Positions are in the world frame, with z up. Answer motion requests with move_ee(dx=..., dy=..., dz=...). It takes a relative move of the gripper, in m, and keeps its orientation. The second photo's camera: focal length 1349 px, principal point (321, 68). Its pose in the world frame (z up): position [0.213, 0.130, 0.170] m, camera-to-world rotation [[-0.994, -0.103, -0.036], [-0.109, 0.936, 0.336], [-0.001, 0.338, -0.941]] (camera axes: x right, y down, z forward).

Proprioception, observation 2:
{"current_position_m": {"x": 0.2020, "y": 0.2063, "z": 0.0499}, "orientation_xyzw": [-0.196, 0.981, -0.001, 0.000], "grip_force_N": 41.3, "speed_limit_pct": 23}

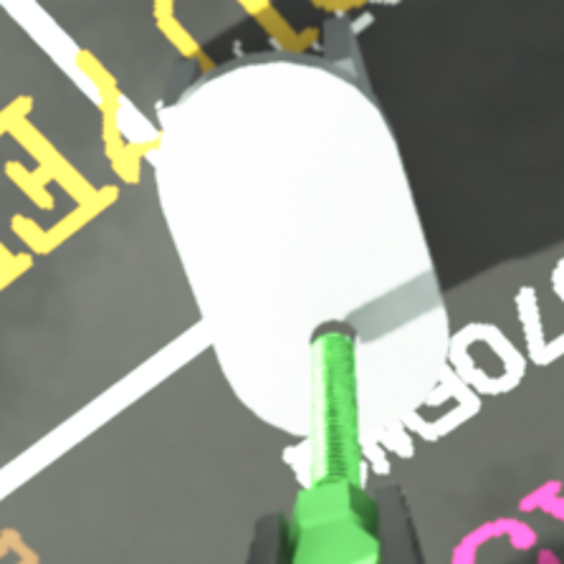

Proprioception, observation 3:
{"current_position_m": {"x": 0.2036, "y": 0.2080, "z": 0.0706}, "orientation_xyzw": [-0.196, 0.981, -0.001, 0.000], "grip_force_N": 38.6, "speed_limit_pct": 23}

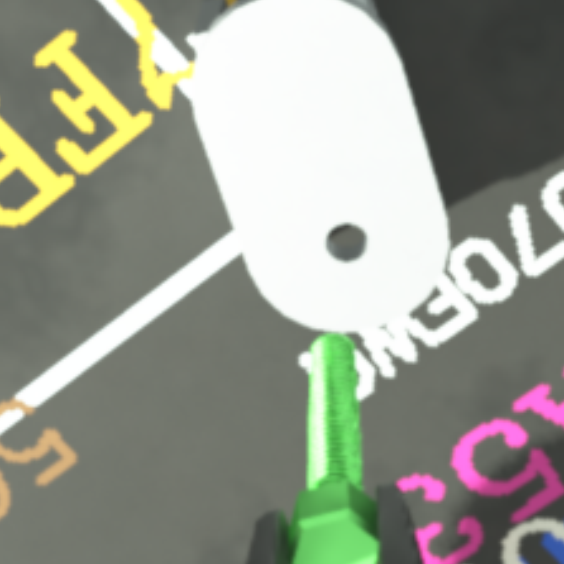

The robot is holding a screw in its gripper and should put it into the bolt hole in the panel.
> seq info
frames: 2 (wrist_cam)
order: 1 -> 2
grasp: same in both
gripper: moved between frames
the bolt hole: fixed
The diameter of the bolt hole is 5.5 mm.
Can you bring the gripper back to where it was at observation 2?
move_ee(dx=-0.0016, dy=-0.0017, dz=-0.0207)
